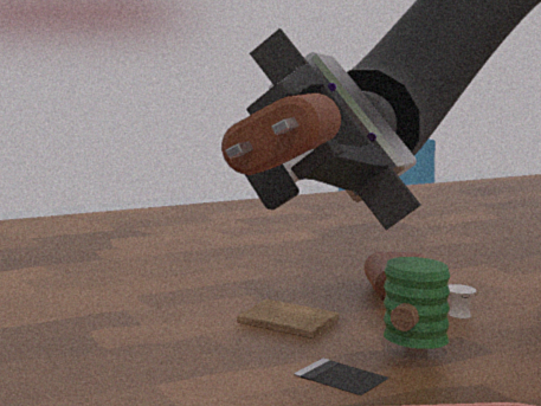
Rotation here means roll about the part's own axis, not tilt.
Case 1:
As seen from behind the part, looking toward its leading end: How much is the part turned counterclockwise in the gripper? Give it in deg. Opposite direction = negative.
10.7
